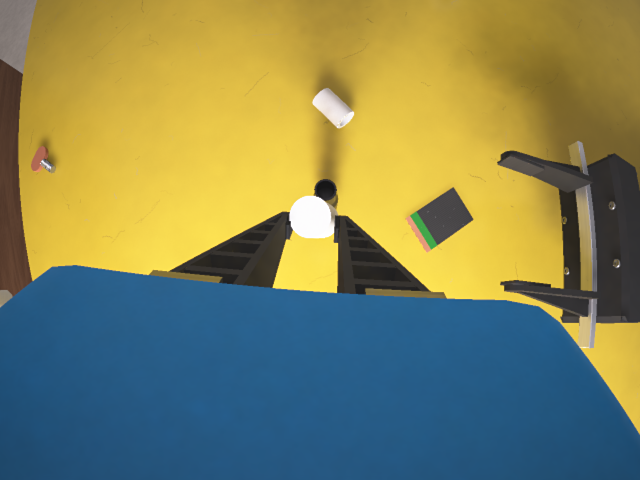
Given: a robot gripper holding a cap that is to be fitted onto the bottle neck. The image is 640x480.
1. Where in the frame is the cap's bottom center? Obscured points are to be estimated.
(321, 220)
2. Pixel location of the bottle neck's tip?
(325, 189)
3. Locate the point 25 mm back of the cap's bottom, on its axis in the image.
(311, 217)
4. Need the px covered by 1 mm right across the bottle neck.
1.9
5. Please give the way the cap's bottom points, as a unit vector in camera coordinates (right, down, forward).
[0.19, -0.03, 0.98]
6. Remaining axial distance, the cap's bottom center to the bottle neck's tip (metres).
Hard to tell from nearly end-on: about 0.000 to 0.010 m. A look from the side would help.
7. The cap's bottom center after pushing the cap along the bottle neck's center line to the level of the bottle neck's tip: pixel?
(321, 221)
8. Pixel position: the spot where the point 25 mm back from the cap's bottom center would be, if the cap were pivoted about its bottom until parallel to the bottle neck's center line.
(320, 211)
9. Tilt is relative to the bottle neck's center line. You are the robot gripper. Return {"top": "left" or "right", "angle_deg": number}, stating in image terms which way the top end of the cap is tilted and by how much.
{"top": "left", "angle_deg": 9}
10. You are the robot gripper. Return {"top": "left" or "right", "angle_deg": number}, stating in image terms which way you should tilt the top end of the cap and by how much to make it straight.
{"top": "right", "angle_deg": 9}
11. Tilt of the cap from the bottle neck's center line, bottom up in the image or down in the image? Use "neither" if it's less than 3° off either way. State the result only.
Up
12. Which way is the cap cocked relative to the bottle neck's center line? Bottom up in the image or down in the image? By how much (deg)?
Up, 5°
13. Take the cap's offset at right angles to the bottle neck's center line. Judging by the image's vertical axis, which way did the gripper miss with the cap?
Down
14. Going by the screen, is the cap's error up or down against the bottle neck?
The error is down on the screen.
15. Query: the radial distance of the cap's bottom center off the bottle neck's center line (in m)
0.017 m
